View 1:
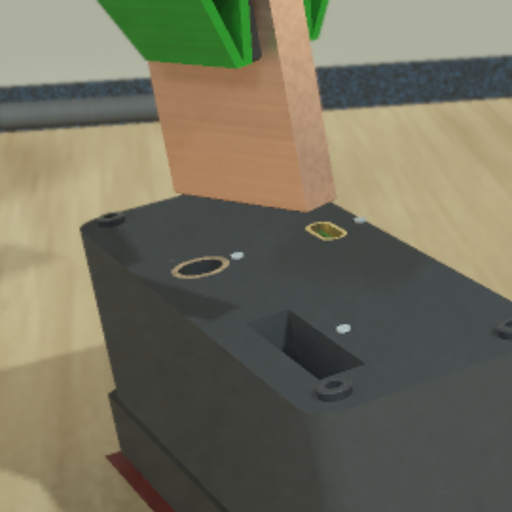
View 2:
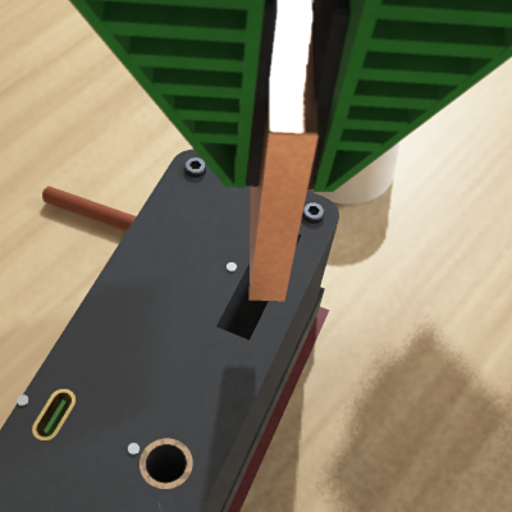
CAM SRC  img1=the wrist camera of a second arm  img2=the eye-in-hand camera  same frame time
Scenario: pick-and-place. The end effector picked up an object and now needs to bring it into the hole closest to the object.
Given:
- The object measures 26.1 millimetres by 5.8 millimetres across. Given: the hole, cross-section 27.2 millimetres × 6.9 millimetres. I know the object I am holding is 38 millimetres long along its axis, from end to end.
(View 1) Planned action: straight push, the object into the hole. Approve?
Not yet. Twist the object 23° clockwise, as seen from its tail end. Shift the object 3 mm right and 4 mm closer to the camera. Then guide it straight in.
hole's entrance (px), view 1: (303, 343)
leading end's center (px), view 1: (254, 196)
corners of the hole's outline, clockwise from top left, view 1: (244, 323), (288, 309), (366, 364), (319, 380)
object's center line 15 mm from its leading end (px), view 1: (234, 92)
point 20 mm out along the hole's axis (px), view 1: (278, 209)
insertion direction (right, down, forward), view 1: [0.10, 0.93, 0.35]
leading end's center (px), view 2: (266, 235)
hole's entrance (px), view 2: (260, 279)
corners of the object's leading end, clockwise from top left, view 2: (250, 174), (282, 176), (284, 302), (249, 300)
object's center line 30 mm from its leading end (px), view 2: (285, 100)
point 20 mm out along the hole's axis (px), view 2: (269, 216)
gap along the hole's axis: 21 mm
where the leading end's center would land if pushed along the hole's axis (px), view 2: (257, 300)
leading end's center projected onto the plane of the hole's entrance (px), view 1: (280, 336)
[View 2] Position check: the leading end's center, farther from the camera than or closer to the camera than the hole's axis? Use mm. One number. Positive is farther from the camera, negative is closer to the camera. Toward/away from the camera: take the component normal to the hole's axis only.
-5
